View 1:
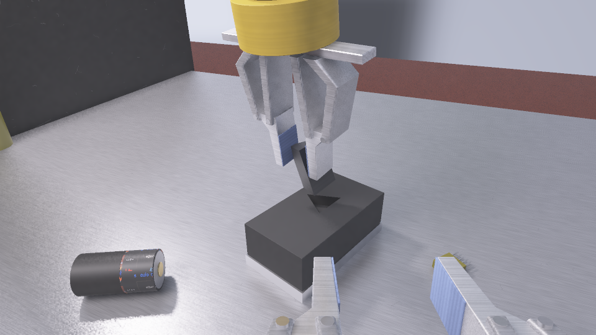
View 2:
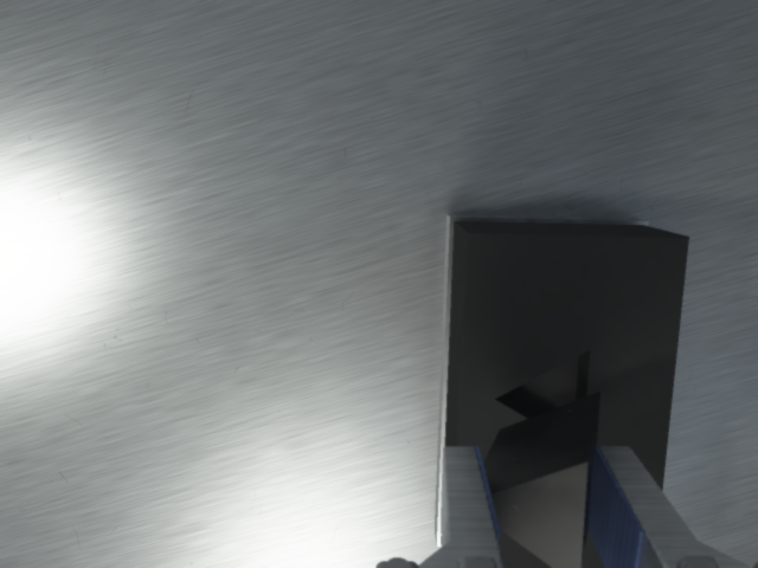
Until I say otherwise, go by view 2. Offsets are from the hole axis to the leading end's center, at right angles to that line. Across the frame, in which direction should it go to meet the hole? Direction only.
right
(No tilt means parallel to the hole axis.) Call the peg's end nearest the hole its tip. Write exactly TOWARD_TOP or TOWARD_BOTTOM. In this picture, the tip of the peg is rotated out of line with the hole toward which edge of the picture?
TOWARD_TOP
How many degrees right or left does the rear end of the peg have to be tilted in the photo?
21° right.
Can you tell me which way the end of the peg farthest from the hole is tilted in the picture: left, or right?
Left
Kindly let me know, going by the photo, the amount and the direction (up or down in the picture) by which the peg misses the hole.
Down, 5.0 mm
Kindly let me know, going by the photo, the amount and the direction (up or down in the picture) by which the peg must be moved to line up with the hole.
Up, 5.0 mm
